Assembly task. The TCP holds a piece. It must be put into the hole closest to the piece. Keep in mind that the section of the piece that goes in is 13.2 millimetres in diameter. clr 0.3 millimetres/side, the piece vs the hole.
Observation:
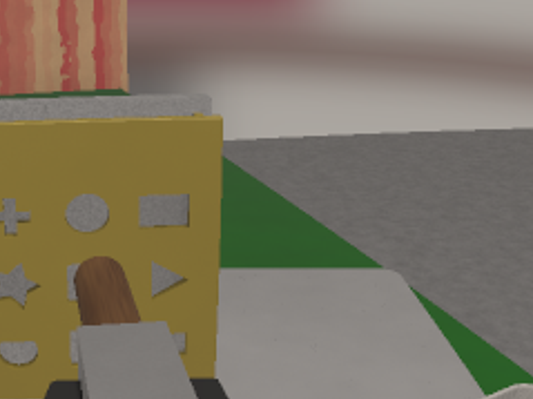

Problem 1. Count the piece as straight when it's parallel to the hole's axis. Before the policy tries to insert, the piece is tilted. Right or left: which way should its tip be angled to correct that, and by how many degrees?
Right, 2.3 degrees
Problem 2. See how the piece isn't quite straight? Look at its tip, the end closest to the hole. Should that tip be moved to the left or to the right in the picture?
Right
